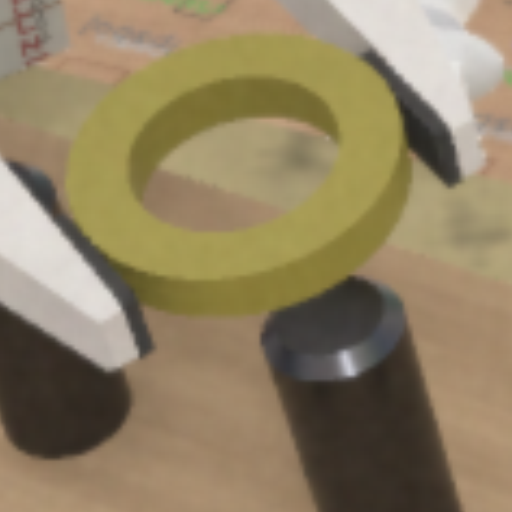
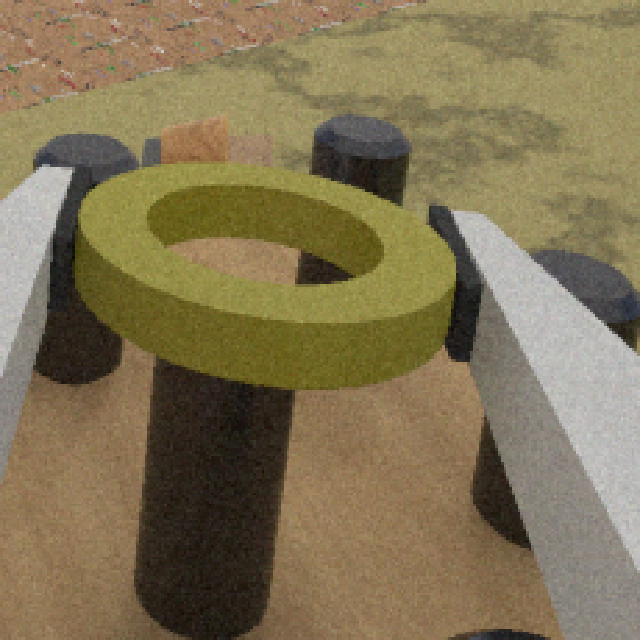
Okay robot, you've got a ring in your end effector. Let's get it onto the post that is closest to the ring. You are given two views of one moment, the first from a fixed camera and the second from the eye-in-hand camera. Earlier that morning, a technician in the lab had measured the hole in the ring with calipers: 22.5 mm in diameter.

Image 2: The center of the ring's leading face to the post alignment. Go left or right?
left
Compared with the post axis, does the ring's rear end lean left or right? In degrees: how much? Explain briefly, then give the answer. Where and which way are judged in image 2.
Leading end at (256, 287)
10 mm back along its center line: (268, 189)
If it were straight, that would be at (268, 192)
The difference has a component of 0.4 px right
At about 10.74 px/mm, that's 0.4 / 10.74 = 0.0 mm
Its rear end leans asin(0.0 / 10) = 0° that way
Answer: 0 degrees
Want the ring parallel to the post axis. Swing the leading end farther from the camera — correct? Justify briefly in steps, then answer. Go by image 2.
If it were straight, the ring would be seen about 61° from end-on
It's seen about 64° from end-on
Its rear end leans 64 - 61 = 3° farther from the camera, so its leading end points closer to the camera
Answer: yes
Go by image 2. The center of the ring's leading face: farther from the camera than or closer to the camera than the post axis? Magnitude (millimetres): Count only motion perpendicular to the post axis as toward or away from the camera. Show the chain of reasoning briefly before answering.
Image 2: leading end at (256, 287), post at (230, 322)
Image 1: leading end at (246, 194), post at (329, 315)
Let g be the gap along the axis, d the offset away from image 2's camera, and s the offset to the right in image 2
s ≈ 2.2 mm
In image 2 it looks 3.5 mm out along the axis: 0.86 g + 0.51 d - 0.01 s = 3.5
In image 1 it looks 14.4 mm out along the axis: 0.74 g - 0.65 d - 0.15 s = 14.4
Solving: g = 10.5 mm, d = -10.7 mm
Answer: 10.7 mm closer
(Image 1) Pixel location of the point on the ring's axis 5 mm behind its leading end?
(235, 159)
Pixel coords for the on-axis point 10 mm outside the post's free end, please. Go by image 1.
(307, 245)
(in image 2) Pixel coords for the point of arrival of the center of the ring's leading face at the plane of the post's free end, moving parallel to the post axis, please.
(245, 383)
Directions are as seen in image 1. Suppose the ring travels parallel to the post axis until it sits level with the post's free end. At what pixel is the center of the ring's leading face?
(270, 267)
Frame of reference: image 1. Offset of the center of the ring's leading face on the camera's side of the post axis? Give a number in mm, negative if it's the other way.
-9.9
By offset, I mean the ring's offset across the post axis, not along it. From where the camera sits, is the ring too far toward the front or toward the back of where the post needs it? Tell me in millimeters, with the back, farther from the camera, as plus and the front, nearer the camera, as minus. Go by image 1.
+9.9 mm
